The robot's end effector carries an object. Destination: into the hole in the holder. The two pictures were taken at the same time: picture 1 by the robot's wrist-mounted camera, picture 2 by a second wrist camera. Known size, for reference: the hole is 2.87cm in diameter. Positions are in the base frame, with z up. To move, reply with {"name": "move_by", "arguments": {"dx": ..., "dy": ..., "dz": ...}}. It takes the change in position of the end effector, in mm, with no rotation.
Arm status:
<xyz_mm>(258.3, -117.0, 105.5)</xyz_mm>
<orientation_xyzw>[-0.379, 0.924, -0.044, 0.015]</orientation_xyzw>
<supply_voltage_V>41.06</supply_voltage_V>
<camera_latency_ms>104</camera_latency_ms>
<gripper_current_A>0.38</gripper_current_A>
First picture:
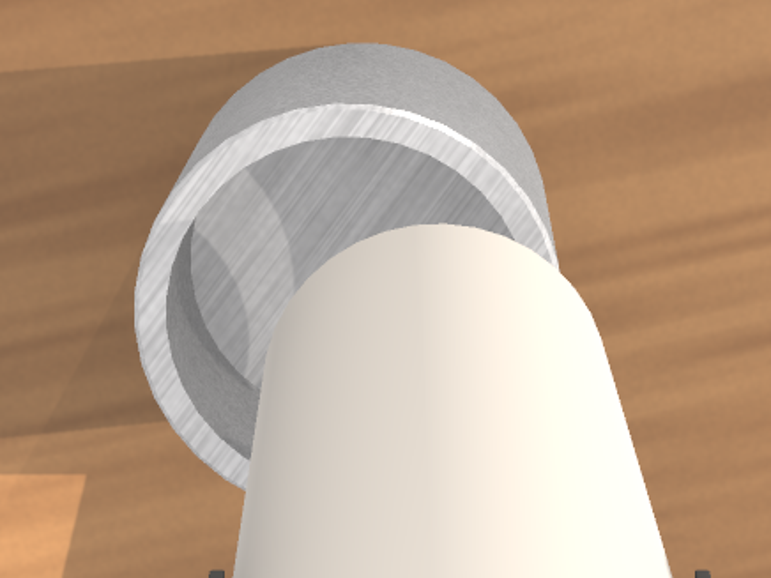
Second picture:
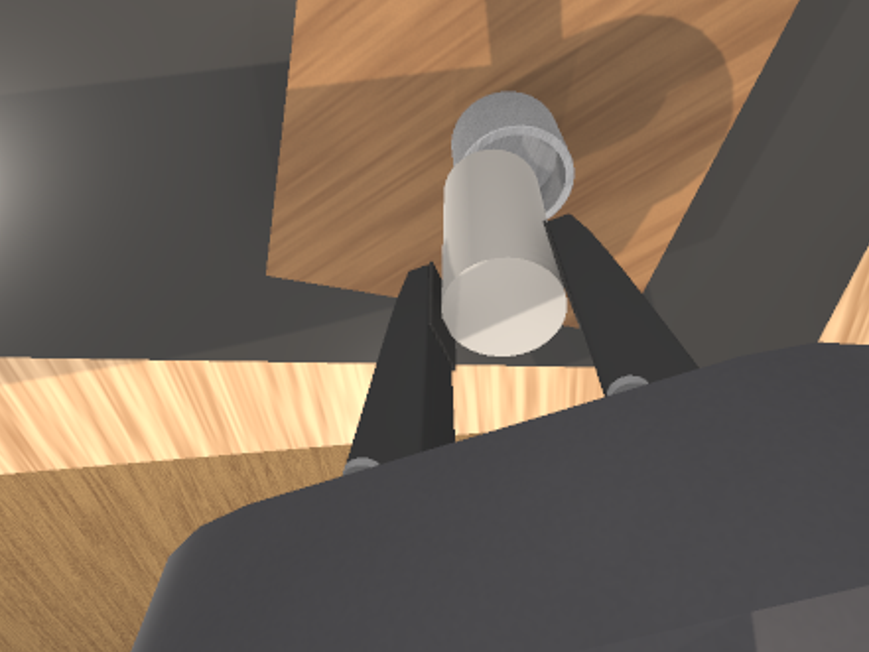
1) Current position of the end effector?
(258.3, -117.0, 105.5)

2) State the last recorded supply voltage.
41.06 V

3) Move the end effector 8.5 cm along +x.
{"name": "move_by", "arguments": {"dx": 85.0, "dy": 0.0, "dz": 0.0}}
